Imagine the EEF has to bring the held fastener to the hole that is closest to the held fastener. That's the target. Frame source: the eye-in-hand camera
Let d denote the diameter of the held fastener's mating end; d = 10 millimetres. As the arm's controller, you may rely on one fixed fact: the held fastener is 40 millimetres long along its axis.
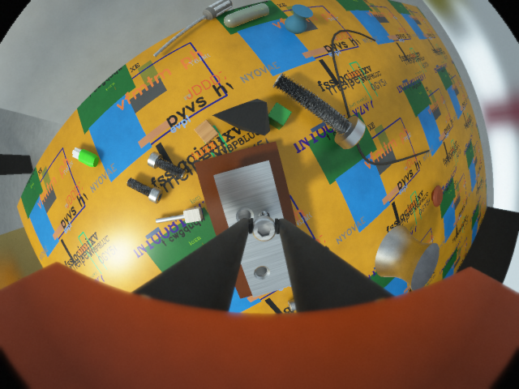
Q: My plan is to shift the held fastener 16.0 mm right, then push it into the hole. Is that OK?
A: Not yet. That move goes the wrong way. Swing the held fastener's back end 10.0 deg right, pivoting on its tip. Shift the held fastener 16.0 mm left. Then slide it straight in.
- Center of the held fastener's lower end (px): (264, 216)
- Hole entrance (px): (244, 216)
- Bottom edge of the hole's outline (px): (245, 223)
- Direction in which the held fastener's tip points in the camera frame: [0.03, -0.10, 0.99]
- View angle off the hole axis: 13.3 deg
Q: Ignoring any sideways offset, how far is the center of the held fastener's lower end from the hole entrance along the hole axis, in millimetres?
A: Unclear from nearly end-on: probably 0 to 7 mm. A look from the side would settle it.
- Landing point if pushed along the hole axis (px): (263, 216)
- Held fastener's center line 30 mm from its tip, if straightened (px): (271, 226)
